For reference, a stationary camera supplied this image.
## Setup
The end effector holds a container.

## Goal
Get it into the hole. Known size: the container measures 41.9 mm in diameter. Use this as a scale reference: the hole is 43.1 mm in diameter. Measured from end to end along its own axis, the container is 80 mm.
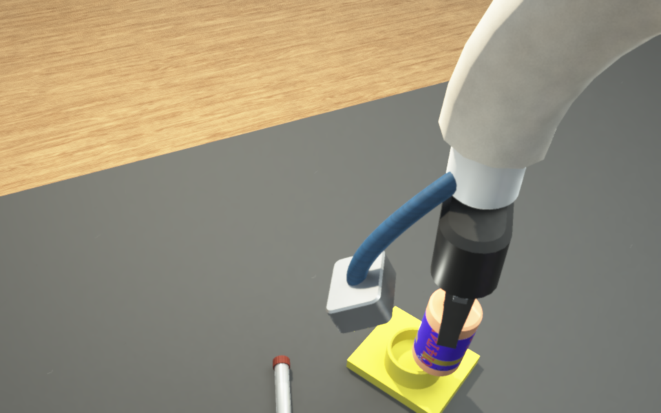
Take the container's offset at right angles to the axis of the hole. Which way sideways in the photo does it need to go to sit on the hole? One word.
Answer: left

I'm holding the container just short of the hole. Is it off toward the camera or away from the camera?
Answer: It's off toward the camera.

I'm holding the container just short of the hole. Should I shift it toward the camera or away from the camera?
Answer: I should shift it away from the camera.

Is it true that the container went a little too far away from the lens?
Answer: No

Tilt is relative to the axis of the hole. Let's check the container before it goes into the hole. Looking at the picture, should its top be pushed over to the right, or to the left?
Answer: Left

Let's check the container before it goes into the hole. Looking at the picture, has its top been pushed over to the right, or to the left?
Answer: Right
